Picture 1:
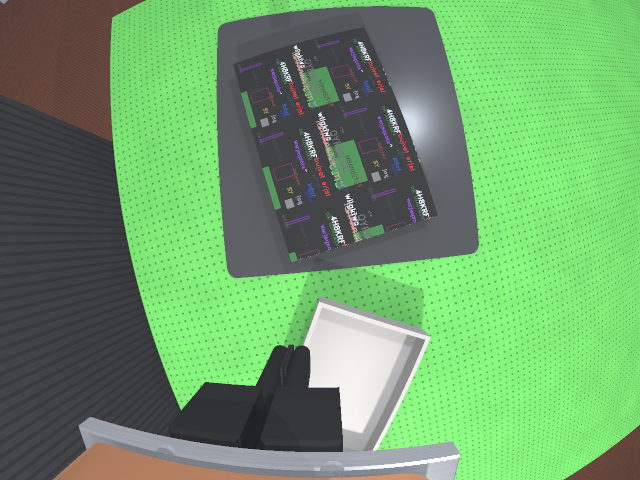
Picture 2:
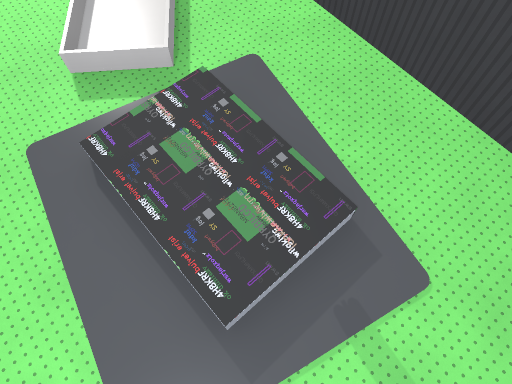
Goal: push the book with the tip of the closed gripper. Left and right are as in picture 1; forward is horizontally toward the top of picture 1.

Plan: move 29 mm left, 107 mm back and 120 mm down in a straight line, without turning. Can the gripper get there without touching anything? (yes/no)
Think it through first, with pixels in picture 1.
Path of the gripper's tip: (291, 360) to (277, 415)
Height above the table: 163 mm to 43 mm
Nothing is in the way.
Answer: yes
